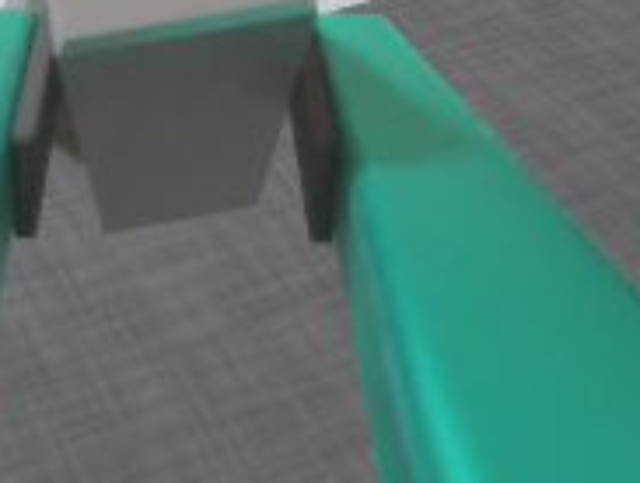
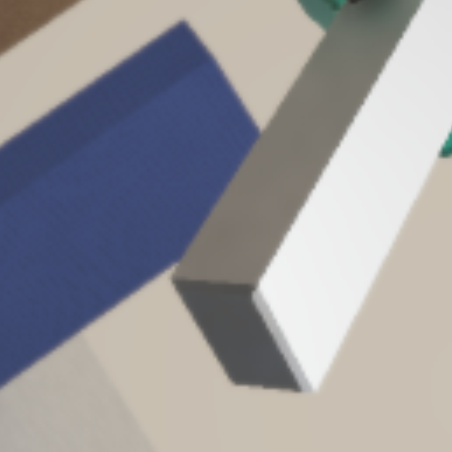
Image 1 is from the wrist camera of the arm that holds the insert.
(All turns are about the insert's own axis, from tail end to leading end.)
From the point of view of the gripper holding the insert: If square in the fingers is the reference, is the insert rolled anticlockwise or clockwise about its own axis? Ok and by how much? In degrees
Anticlockwise, 11 degrees
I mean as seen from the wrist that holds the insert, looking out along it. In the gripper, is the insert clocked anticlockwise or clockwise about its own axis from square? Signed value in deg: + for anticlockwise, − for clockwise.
+11
